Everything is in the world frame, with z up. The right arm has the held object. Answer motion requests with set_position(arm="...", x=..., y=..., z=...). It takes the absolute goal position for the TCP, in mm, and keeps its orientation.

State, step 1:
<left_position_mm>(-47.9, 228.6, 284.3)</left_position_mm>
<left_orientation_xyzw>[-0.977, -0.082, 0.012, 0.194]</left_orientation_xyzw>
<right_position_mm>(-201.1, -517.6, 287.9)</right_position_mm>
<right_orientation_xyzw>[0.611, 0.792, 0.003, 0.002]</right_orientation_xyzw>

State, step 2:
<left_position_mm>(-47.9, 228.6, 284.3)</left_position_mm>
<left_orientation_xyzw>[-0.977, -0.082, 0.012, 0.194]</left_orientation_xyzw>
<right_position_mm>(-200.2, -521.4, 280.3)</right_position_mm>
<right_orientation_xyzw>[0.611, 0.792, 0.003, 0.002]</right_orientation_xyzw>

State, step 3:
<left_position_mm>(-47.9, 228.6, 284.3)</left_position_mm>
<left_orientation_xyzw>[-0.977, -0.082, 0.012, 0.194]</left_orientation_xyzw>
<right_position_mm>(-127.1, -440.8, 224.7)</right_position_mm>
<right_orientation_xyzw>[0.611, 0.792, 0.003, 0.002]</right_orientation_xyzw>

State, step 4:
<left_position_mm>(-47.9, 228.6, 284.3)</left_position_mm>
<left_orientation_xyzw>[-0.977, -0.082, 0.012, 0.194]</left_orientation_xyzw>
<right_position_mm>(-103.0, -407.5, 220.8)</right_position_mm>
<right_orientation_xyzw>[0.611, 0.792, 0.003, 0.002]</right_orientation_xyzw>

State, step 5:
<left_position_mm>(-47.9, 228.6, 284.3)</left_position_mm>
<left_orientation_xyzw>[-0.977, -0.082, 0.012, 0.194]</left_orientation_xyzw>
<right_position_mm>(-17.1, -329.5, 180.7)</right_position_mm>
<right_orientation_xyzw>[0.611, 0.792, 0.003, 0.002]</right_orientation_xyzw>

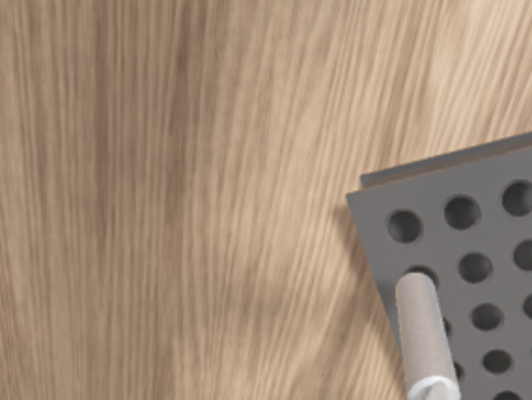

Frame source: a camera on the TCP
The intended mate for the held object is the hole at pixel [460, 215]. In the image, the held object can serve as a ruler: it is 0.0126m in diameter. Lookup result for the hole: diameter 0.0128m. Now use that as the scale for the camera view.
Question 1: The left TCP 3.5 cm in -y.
set_position(arm="left", x=-47.9, y=193.6, z=284.3)

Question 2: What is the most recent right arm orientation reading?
[0.611, 0.792, 0.003, 0.002]

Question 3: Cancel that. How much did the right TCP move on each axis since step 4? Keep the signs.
(85.9, 78.0, -40.1)
